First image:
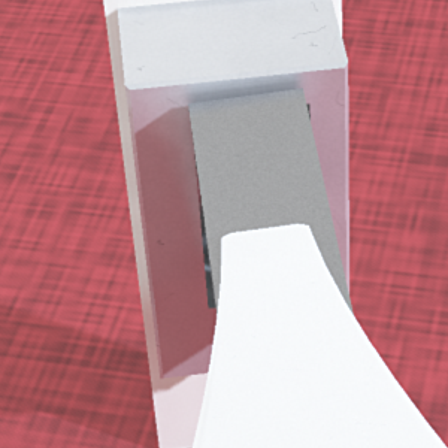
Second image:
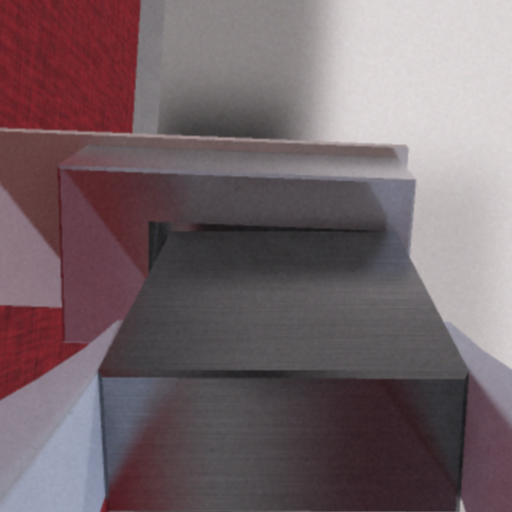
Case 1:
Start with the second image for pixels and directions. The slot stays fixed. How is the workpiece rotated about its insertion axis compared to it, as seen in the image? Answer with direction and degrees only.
counterclockwise 2.2 degrees
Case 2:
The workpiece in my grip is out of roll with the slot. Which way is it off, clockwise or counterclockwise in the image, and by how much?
Counterclockwise, by 2.2°.
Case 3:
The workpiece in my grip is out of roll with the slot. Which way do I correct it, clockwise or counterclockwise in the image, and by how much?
Clockwise, by 2.2°.
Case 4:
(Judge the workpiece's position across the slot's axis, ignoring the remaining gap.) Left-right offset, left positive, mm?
-6 mm
